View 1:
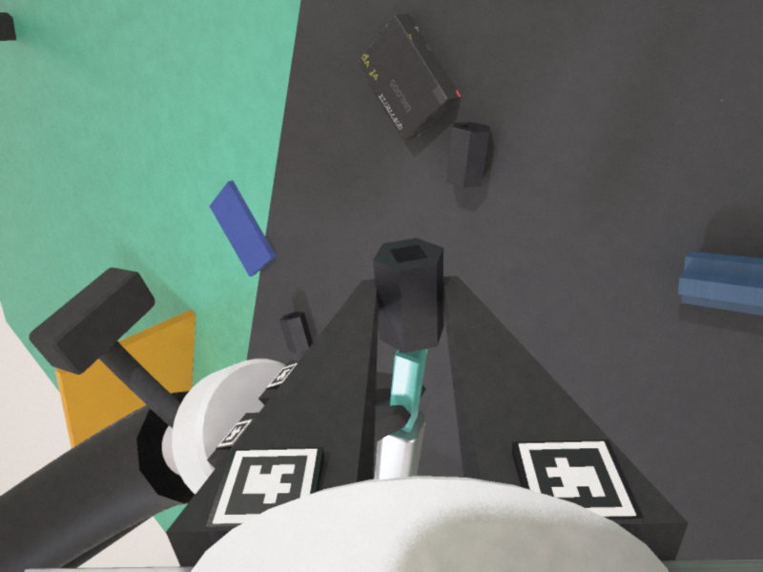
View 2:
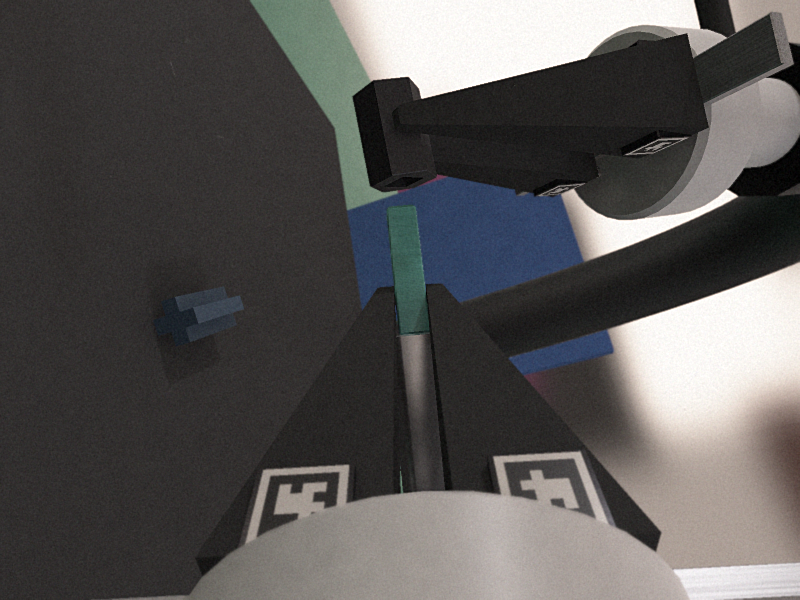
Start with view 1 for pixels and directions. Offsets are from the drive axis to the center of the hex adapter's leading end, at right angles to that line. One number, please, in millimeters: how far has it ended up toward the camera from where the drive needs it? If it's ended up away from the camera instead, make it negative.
+2 mm

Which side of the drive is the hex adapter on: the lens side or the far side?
the lens side

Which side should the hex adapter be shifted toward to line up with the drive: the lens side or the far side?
the far side

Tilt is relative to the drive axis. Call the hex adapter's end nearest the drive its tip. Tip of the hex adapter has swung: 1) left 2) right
2

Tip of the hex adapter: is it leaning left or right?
Right.

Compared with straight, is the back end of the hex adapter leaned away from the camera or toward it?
Away from the camera

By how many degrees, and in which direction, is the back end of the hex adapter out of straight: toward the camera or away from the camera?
8°, away from the camera

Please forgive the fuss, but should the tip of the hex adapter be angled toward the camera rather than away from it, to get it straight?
No
